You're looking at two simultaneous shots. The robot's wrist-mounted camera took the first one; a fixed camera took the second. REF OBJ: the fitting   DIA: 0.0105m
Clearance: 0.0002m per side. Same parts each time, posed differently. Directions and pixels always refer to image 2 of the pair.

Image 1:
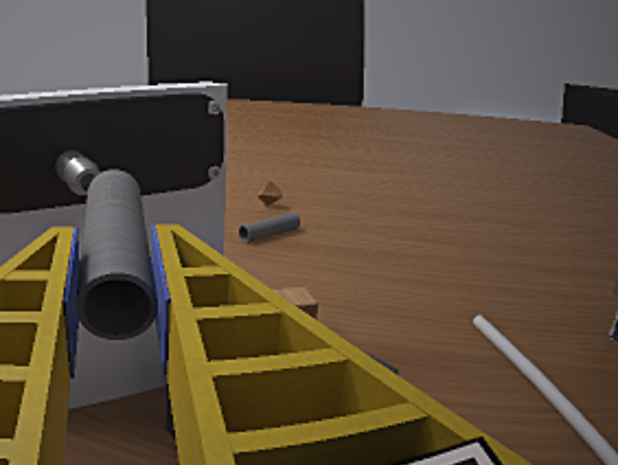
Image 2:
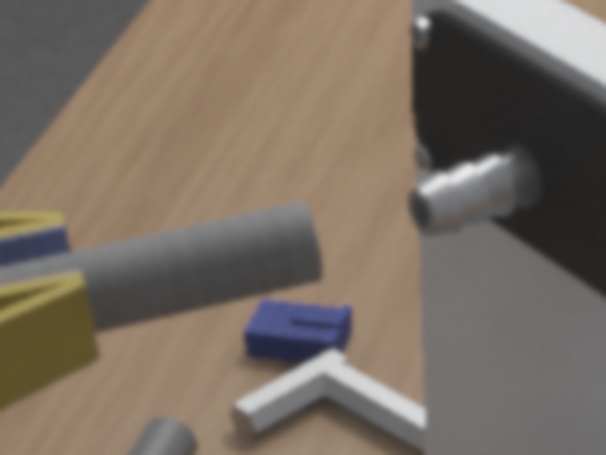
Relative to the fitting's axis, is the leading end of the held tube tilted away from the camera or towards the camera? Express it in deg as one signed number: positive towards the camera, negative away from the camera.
+18
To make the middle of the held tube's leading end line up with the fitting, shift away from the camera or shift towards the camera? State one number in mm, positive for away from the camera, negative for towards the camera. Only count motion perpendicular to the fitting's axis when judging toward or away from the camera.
+1.7
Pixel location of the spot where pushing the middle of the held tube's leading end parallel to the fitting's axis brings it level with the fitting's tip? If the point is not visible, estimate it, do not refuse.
[422, 201]

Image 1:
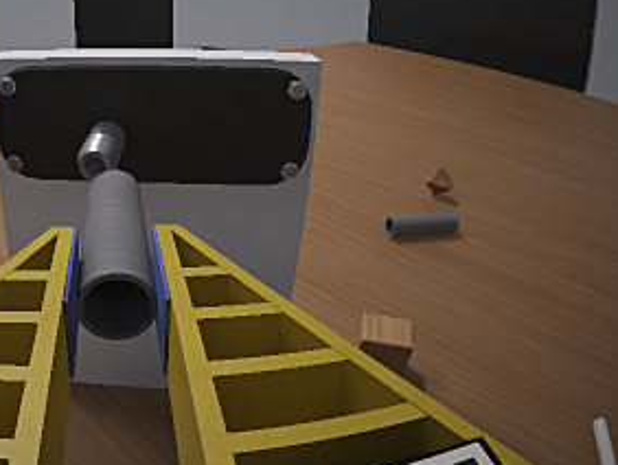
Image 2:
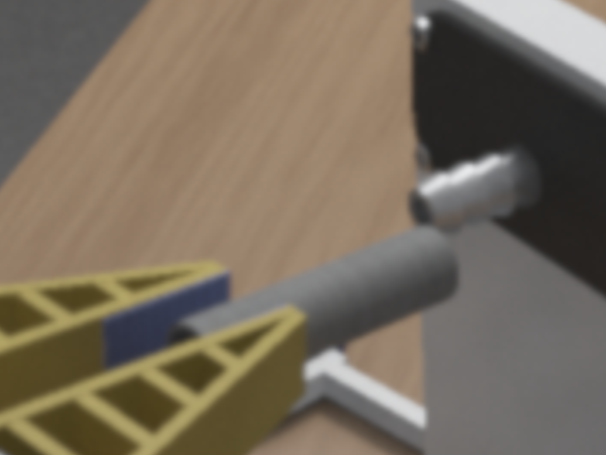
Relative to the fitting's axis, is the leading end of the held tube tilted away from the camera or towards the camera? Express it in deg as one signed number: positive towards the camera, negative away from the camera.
-9
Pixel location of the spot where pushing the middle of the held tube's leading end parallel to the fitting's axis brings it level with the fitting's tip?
[438, 261]
